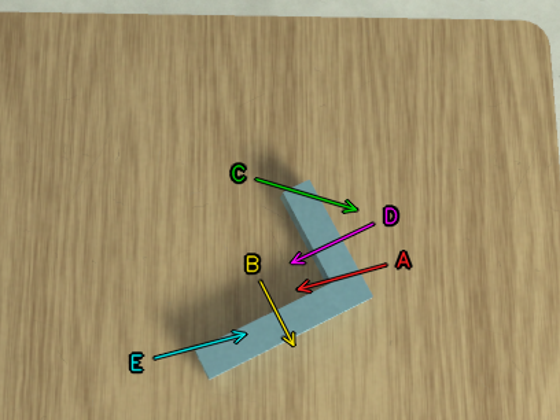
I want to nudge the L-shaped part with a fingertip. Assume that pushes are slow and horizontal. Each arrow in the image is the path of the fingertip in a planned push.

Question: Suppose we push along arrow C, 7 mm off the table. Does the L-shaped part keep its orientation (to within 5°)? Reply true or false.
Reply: false
